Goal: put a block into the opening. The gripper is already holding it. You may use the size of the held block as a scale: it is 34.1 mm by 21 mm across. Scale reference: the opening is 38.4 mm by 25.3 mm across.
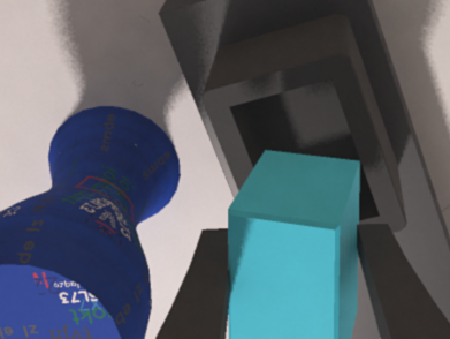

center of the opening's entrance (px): [305, 162]
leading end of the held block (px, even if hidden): [311, 227]
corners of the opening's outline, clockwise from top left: [229, 106], [331, 79], [380, 216], [281, 239]
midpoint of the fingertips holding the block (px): [295, 237]
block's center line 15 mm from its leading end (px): [296, 266]
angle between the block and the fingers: 16°
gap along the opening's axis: 14.8 mm

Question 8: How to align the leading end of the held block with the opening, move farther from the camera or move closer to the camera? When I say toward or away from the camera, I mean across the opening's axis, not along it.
closer

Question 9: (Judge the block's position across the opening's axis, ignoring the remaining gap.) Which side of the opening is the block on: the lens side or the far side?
the far side

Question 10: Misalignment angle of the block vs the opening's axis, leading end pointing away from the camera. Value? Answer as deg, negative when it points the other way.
9

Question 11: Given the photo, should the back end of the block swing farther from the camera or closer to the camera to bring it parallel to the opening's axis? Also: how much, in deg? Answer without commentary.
9° farther

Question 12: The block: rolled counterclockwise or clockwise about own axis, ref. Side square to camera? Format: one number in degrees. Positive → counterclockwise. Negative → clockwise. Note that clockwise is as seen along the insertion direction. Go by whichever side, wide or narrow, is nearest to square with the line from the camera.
19

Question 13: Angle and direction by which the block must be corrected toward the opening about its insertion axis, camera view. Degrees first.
18° counterclockwise

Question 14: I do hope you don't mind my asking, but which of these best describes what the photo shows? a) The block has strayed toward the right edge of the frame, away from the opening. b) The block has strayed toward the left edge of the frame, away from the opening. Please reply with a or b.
a

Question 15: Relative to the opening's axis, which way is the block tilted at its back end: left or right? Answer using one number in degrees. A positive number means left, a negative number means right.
11

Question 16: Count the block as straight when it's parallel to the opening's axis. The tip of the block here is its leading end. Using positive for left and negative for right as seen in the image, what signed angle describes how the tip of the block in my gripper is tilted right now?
-11°
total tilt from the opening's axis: 14°
